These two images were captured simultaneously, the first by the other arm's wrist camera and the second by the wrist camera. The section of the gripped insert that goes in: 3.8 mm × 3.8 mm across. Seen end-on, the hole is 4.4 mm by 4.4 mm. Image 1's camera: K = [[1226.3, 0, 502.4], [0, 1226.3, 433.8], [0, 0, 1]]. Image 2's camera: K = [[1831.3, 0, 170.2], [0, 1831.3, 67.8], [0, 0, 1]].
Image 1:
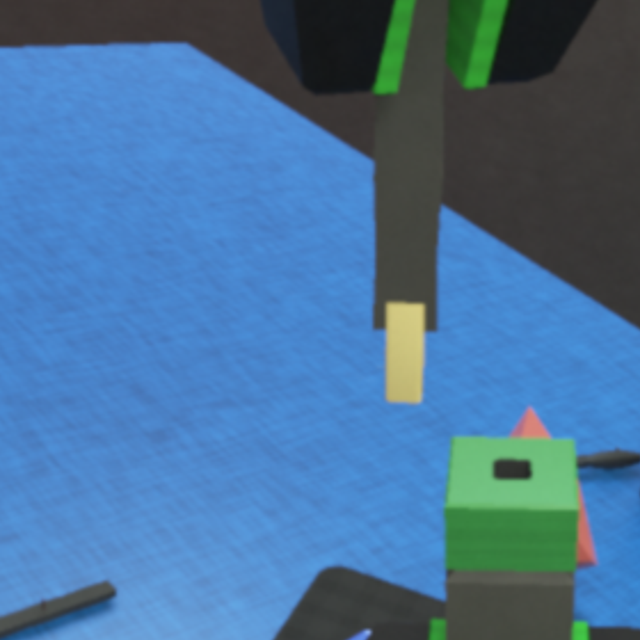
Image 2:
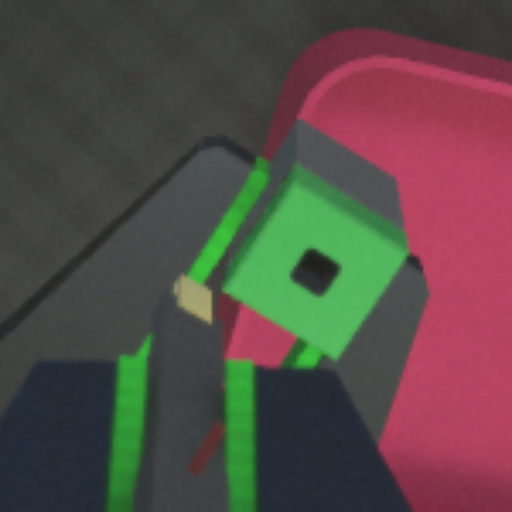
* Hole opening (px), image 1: (512, 469)
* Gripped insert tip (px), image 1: (404, 394)
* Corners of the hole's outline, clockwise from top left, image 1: (493, 458), (531, 459), (531, 479), (492, 479)
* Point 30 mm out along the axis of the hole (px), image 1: (516, 223)
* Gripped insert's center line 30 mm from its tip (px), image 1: (409, 108)
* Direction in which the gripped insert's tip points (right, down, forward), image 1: [-0.06, 0.88, 0.47]
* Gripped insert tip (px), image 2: (187, 297)
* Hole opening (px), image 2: (315, 272)
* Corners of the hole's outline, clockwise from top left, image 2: (309, 245), (342, 266), (321, 298), (288, 277)
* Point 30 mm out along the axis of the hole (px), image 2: (314, 358)
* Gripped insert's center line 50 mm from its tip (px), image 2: (183, 468)
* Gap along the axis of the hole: 13.1 mm
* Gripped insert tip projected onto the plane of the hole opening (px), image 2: (196, 263)
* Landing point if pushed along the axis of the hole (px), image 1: (407, 498)

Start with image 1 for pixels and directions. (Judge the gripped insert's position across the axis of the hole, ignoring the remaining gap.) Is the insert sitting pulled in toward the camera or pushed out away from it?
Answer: Pulled in toward the camera, 5.8 mm.

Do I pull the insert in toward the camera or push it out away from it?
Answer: Push it out away from the camera, 5.8 mm.

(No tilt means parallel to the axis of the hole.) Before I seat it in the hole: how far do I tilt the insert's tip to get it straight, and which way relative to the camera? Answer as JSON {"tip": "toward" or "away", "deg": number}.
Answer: {"tip": "away", "deg": 3}

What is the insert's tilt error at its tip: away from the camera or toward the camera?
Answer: The tip is off by 3° toward the camera.

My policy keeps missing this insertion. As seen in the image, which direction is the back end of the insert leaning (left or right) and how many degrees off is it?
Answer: Right, 3 degrees

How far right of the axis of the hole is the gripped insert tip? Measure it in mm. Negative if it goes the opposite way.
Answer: -11.8

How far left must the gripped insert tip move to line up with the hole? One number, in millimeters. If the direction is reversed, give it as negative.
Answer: -11.8

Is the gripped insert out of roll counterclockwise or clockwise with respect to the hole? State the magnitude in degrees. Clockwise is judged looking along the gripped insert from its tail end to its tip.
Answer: Counterclockwise, 2°

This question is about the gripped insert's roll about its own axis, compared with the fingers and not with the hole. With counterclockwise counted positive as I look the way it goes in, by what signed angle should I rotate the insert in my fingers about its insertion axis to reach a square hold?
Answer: 28°

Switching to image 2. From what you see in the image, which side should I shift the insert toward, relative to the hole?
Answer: The right
